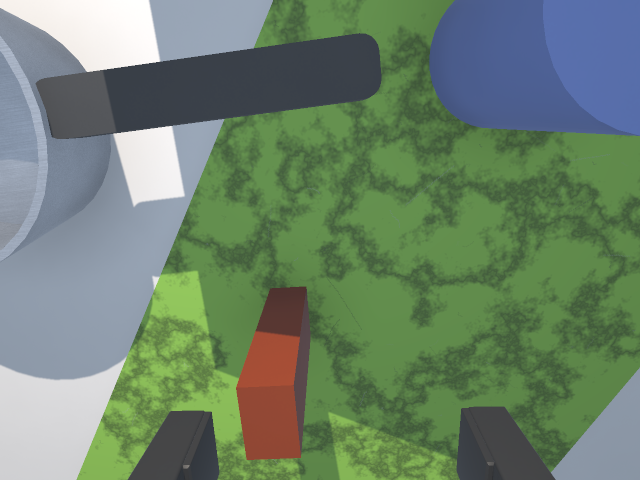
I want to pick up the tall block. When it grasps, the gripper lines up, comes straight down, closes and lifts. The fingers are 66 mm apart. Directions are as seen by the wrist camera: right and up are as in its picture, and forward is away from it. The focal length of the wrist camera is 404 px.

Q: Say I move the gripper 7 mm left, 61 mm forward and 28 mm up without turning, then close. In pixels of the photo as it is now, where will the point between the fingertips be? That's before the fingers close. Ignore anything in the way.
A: (312, 303)

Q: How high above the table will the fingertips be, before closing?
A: 58 mm

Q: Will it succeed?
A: No.

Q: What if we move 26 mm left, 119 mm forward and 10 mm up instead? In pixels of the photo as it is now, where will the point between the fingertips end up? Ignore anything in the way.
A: (282, 318)

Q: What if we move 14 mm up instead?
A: (336, 390)
